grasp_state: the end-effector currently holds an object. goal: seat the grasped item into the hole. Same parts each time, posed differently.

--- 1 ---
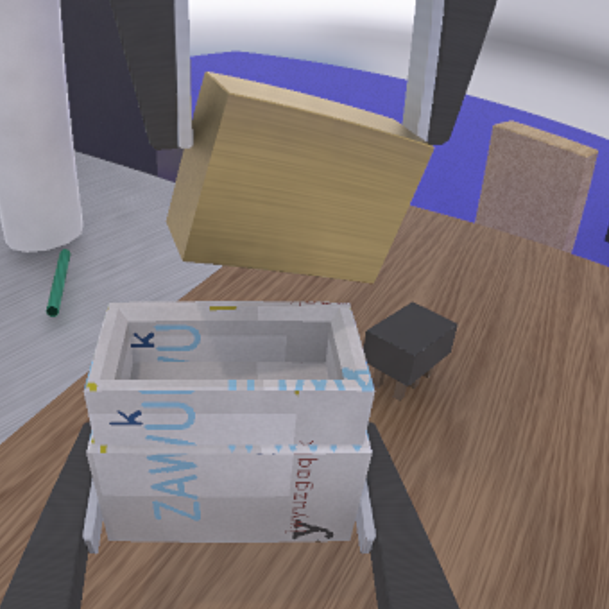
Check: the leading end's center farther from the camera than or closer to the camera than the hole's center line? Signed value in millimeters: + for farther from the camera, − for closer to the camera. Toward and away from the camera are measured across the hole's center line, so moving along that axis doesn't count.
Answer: 3.3
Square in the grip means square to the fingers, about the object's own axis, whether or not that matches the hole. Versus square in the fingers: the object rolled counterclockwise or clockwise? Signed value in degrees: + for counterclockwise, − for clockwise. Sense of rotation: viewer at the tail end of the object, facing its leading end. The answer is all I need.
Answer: 6

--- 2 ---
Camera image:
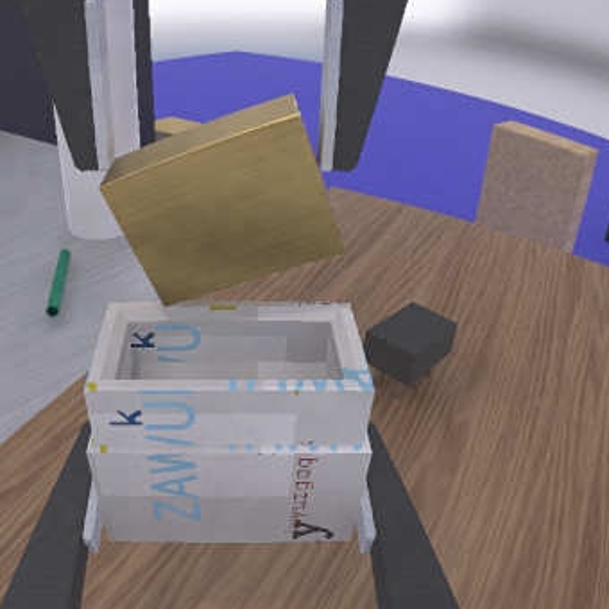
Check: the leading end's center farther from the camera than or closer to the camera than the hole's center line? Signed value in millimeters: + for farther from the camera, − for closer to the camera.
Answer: 12.5
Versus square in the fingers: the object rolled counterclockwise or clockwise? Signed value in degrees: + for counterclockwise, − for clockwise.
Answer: -1

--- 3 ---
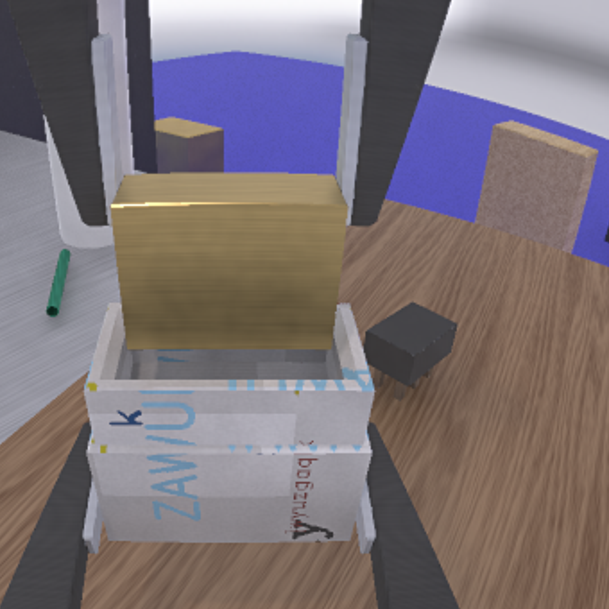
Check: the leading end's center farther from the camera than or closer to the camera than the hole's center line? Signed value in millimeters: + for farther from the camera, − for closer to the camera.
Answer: 0.0
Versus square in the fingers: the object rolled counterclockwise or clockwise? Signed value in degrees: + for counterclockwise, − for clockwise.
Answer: 0

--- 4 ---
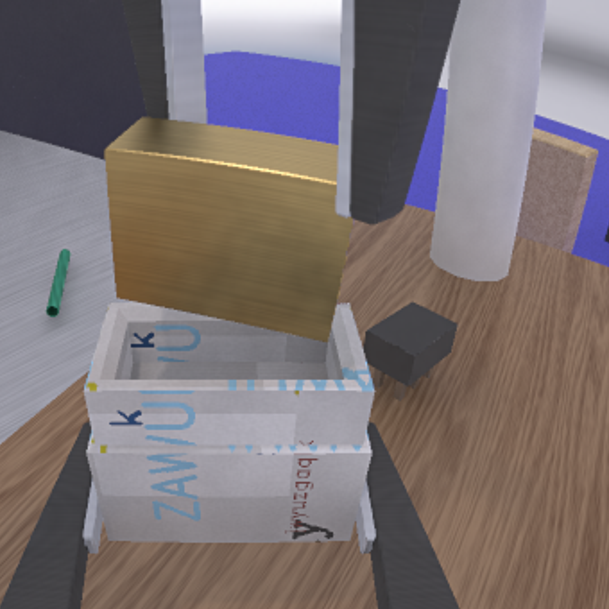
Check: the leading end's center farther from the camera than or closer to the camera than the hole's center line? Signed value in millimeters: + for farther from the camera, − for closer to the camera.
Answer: -3.4
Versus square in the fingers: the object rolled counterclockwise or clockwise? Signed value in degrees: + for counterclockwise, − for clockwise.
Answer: 31

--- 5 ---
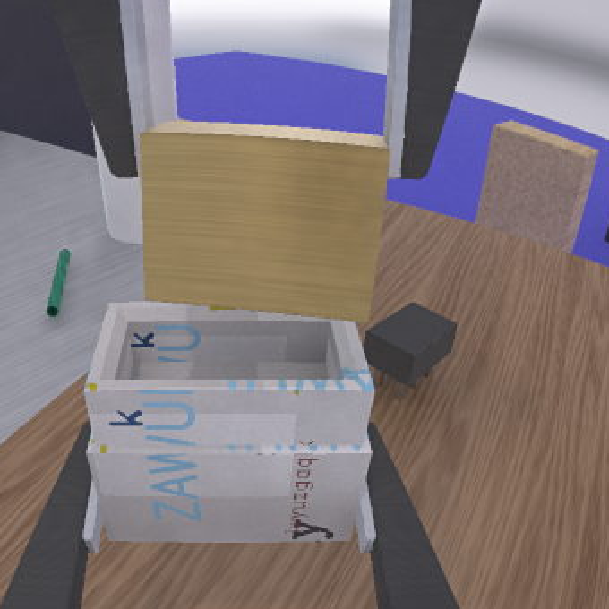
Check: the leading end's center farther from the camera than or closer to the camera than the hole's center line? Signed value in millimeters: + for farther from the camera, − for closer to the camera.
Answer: -4.4
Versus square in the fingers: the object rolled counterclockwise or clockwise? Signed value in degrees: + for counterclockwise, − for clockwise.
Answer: -5

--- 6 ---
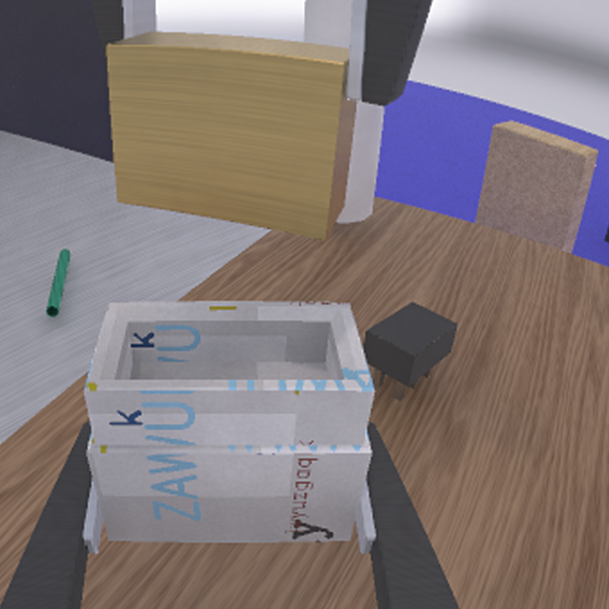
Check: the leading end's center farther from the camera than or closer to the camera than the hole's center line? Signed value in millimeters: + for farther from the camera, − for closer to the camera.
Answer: 3.7
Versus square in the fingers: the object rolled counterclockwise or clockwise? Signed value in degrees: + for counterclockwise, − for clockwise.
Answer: 10

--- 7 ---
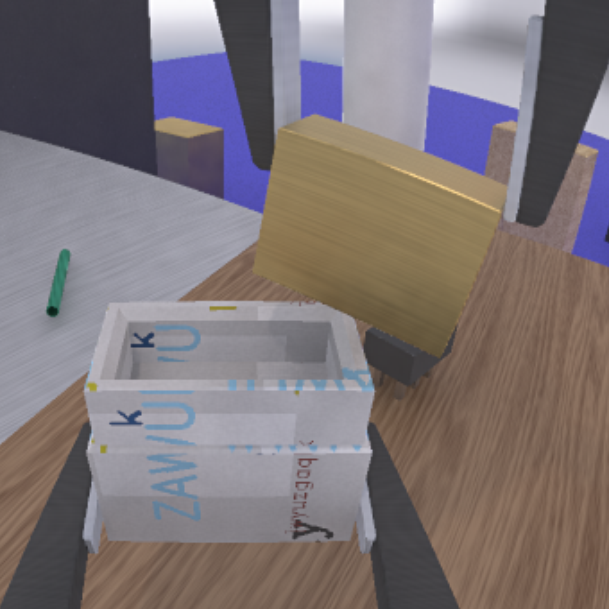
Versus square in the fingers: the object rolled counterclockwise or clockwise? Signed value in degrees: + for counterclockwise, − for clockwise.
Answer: 0

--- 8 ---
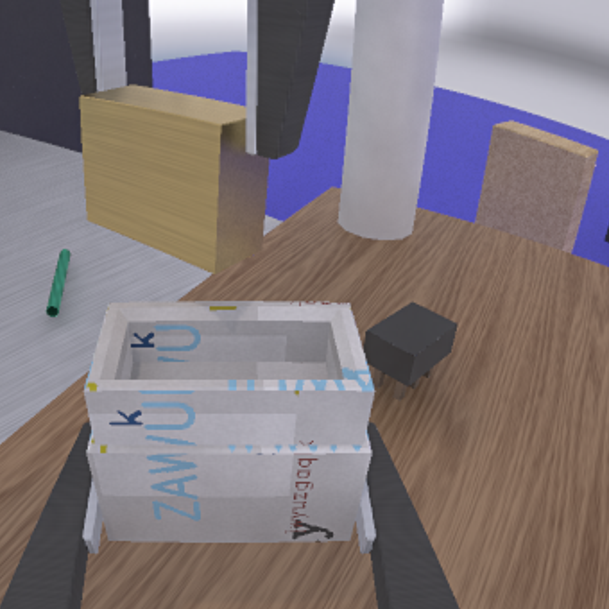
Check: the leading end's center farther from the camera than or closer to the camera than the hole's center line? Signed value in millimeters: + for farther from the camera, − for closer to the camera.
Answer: 19.3
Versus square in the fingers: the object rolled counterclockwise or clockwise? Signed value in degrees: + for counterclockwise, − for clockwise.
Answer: 0
